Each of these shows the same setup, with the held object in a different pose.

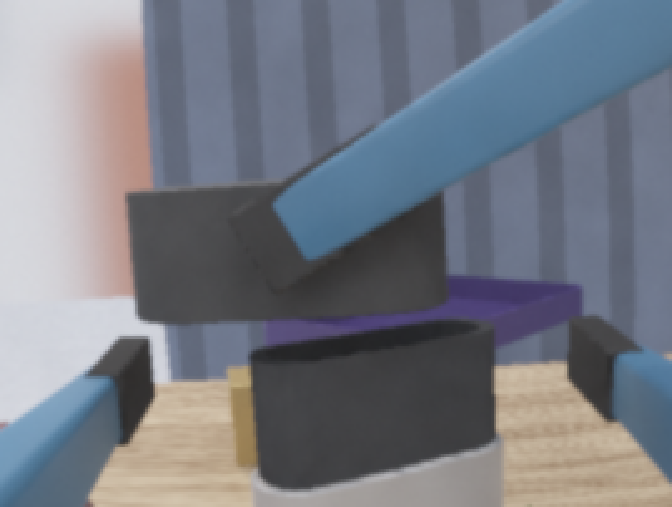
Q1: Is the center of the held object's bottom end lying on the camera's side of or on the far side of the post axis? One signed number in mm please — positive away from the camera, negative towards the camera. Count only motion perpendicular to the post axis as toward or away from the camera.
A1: -8
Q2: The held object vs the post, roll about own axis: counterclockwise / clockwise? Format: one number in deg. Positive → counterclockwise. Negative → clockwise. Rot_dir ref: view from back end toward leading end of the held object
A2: -28
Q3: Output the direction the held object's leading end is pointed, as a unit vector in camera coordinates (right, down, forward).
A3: [0.06, 0.99, 0.14]

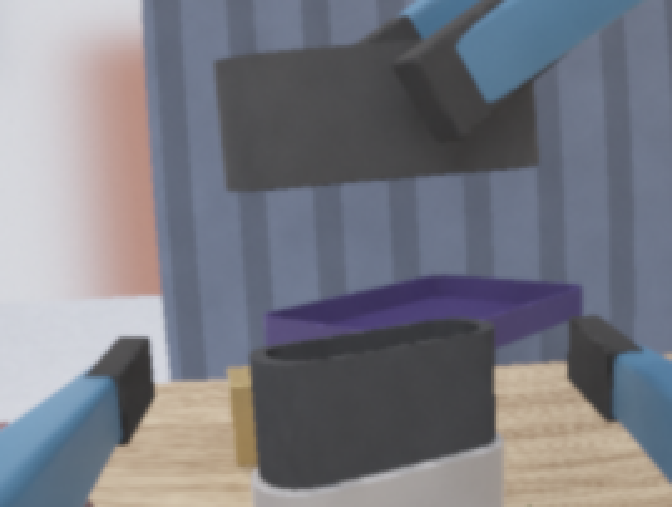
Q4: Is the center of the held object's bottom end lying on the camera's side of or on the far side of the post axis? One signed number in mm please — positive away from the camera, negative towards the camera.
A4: -6
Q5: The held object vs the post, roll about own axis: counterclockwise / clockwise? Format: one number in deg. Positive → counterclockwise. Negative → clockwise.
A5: -23
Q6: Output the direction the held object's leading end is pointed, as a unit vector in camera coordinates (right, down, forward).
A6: [0.09, 0.98, 0.17]

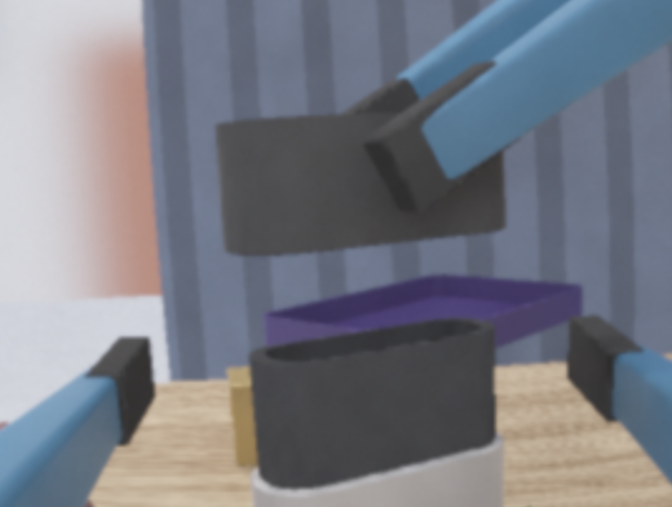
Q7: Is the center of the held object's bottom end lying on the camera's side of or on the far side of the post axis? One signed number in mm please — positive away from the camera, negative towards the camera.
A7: 0
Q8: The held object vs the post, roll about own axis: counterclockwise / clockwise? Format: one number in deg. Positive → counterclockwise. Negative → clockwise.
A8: 0
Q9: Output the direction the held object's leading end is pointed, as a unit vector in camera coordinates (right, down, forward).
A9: [0.06, 0.99, 0.14]

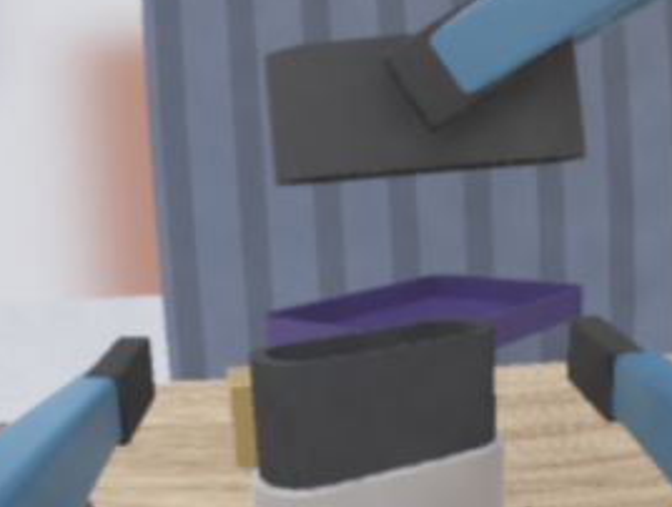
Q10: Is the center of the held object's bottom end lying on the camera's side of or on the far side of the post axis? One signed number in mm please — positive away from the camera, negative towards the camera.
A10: -5
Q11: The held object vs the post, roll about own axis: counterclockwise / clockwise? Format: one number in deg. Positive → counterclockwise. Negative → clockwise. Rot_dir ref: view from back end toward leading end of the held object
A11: -28
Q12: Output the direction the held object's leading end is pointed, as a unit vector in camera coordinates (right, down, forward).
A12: [0.09, 0.99, 0.05]
